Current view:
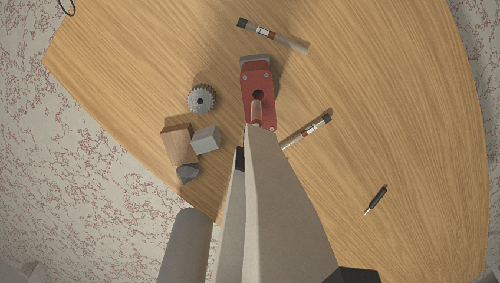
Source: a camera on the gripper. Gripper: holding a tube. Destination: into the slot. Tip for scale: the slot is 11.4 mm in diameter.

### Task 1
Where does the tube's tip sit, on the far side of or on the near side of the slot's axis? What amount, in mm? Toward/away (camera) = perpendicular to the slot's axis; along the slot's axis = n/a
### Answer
Far side, 4 mm

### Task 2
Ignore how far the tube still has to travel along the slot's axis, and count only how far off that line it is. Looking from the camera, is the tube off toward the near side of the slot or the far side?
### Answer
Far side

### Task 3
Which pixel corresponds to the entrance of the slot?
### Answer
(258, 94)

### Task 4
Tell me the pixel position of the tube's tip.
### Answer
(256, 103)

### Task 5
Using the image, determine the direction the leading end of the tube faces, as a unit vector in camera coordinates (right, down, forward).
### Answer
[0.02, -0.48, 0.88]

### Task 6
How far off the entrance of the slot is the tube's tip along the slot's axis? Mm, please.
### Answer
Unclear at this size: about 0 to 19 mm. A closer look would settle it.

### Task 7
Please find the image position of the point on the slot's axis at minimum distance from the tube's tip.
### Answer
(258, 99)

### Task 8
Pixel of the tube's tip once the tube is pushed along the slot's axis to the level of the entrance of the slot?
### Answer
(256, 98)

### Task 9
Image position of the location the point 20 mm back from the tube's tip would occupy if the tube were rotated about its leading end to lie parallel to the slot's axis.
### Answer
(256, 111)
